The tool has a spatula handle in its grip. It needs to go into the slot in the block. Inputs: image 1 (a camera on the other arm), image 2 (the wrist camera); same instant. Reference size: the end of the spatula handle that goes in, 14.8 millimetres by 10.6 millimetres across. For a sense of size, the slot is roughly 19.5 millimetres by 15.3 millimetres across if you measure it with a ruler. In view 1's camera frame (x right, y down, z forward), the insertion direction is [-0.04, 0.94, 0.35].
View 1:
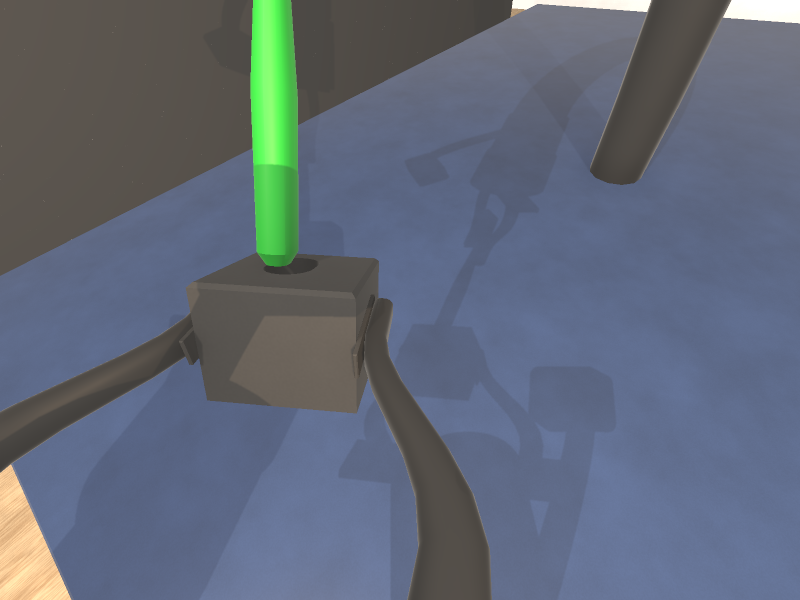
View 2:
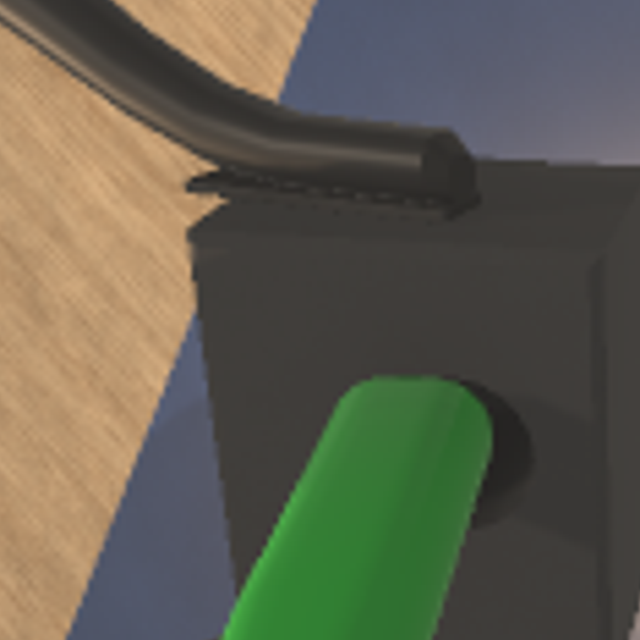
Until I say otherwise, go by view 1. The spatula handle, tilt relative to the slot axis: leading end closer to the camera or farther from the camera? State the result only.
Closer

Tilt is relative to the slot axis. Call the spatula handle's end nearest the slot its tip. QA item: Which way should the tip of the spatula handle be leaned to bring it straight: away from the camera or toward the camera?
The tip should be leaned 3° away from the camera.

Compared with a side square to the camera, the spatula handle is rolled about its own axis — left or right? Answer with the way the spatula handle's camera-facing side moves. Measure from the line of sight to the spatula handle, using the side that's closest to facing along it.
Left

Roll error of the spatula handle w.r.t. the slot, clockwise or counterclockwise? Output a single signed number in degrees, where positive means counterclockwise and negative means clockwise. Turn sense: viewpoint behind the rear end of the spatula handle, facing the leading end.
+1

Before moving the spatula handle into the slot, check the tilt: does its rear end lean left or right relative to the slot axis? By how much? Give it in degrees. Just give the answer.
4 degrees right

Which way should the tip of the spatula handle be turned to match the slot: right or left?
Right
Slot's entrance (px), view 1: (292, 265)
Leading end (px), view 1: (278, 263)
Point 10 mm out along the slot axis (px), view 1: (289, 234)
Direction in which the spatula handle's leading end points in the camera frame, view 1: [-0.08, 0.96, 0.28]
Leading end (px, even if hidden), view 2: (420, 416)
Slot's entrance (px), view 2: (435, 454)
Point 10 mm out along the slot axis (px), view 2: (411, 491)
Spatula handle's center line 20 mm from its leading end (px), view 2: (385, 501)
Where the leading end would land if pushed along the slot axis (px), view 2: (421, 414)
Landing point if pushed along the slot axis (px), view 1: (278, 265)

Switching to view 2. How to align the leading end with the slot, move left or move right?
Right
